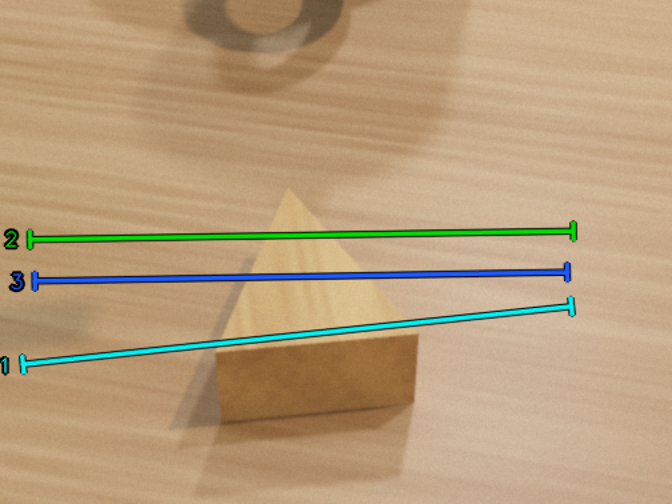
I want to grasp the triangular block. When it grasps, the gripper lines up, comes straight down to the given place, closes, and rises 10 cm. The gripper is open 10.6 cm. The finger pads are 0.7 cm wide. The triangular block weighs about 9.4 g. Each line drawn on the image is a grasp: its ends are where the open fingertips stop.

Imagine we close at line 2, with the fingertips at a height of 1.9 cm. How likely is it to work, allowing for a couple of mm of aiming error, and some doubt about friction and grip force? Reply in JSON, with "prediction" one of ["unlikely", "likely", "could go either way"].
{"prediction": "unlikely"}
